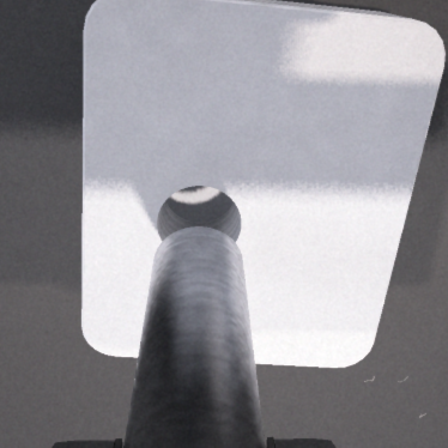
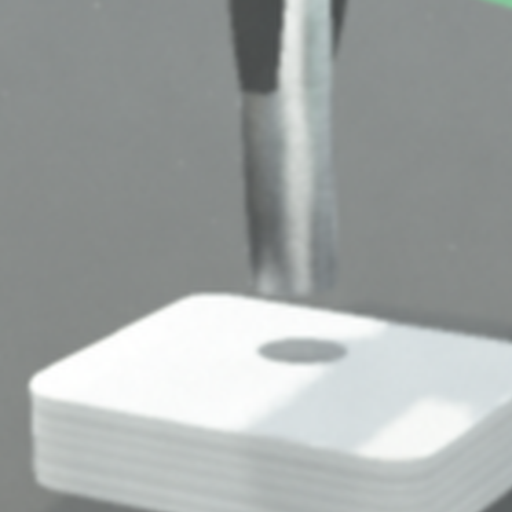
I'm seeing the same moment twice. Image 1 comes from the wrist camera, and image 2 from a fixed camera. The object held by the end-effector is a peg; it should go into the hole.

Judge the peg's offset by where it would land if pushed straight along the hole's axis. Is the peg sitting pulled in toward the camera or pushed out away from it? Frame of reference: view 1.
Pushed out away from the camera, 2 mm.
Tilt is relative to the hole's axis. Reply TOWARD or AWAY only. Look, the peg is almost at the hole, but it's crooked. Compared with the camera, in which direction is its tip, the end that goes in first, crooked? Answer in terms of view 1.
TOWARD
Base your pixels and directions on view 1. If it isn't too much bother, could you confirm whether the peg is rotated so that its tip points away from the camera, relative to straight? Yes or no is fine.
No
